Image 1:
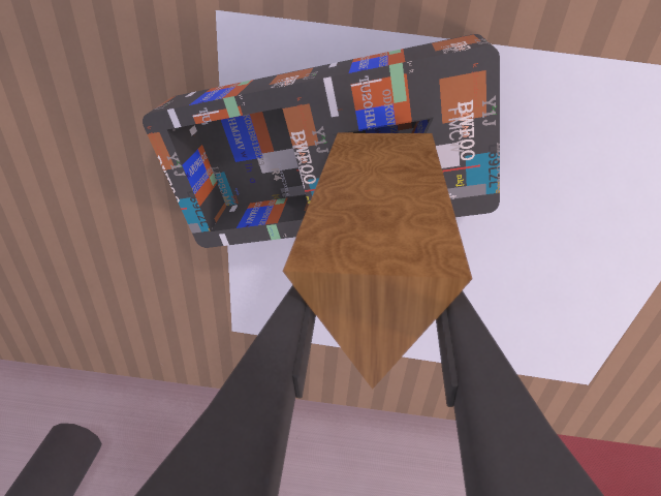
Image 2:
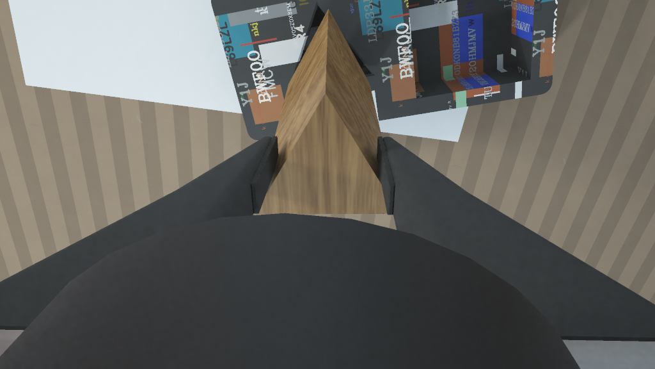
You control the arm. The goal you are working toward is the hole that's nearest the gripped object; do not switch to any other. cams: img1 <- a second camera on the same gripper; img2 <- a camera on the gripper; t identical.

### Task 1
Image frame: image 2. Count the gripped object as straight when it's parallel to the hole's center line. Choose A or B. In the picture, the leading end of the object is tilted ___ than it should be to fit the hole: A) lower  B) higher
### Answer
B
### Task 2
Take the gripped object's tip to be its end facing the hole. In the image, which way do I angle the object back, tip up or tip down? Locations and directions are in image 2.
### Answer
Tip down
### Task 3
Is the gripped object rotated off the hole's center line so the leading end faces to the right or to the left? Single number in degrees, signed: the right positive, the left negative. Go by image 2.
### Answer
-1
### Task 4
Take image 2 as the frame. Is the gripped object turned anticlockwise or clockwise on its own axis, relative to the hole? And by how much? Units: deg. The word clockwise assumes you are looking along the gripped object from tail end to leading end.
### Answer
Clockwise, 10 deg
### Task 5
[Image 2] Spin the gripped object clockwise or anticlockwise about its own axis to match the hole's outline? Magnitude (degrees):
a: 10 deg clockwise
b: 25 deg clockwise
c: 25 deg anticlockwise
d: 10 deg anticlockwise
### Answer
d
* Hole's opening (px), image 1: (386, 153)
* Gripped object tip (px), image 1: (383, 159)
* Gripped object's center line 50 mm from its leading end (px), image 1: (380, 205)
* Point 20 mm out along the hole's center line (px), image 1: (385, 171)
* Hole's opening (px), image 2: (326, 57)
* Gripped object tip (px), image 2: (328, 60)
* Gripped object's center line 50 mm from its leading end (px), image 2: (328, 96)
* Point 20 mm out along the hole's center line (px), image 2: (325, 66)
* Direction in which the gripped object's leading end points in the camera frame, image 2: [0.01, -0.53, 0.85]
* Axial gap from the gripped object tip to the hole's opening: 7 mm
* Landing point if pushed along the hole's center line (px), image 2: (329, 57)
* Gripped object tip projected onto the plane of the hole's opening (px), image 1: (383, 153)
